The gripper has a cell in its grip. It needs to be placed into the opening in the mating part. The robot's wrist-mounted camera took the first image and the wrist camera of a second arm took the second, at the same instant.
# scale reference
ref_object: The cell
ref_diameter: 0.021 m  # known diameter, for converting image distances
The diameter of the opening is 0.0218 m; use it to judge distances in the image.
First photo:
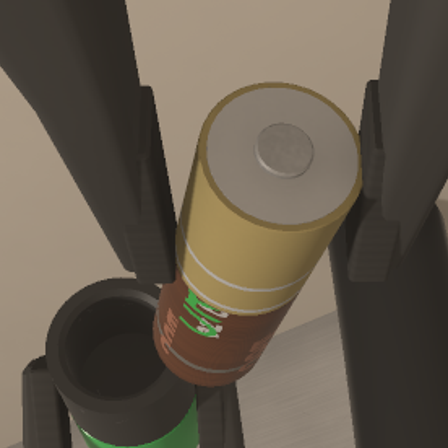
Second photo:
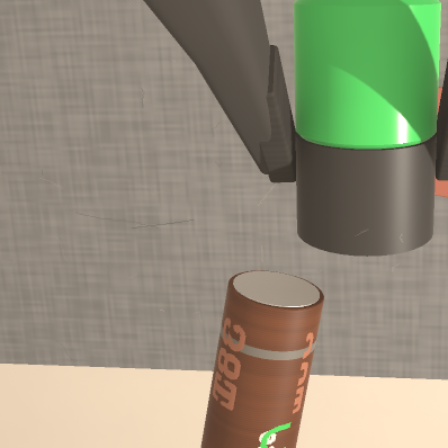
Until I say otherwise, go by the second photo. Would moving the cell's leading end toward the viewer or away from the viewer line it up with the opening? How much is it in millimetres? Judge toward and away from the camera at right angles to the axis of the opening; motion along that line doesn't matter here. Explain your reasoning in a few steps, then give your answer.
The second photo: tip at (276, 287), opening at (364, 229)
The first photo: tip at (208, 331), opening at (117, 343)
Let g be the gap along the axis, d the offset away from the second photo's camera, and s the offset to the right in the second photo
s ≈ -19.0 mm
In the second photo it looks 12.8 mm out along the axis: 0.93 g - 0.36 d - 0.02 s = 12.8
In the first photo it looks -3.7 mm out along the axis: 0.41 g + 0.84 d + 0.35 s = -3.7
Solving: g = 12.4 mm, d = -2.5 mm
Answer: 2.5 mm away
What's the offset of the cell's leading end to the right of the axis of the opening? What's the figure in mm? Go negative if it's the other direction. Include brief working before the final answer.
Tip at (276, 287), opening at (364, 229)
Gap along the axis ≈ 12.3 mm
Pushed straight in, it lands at (275, 234)
Its miss has a component of 89.3 px to the left
Scale that way ≈ 4.69 px/mm
Offset = 89.3 / 4.69 = 19.0 mm
Answer: -19.0
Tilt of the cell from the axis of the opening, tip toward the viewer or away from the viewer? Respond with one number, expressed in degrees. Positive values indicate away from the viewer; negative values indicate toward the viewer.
5
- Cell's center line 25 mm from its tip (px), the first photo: (228, 284)
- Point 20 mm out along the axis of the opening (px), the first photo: (103, 300)
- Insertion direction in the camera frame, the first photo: [0.07, 0.50, 0.86]
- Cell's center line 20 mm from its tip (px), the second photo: (261, 373)
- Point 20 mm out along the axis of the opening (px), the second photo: (364, 314)
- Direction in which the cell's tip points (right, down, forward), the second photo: [0.18, -0.97, -0.15]
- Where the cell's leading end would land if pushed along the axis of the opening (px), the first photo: (212, 356)
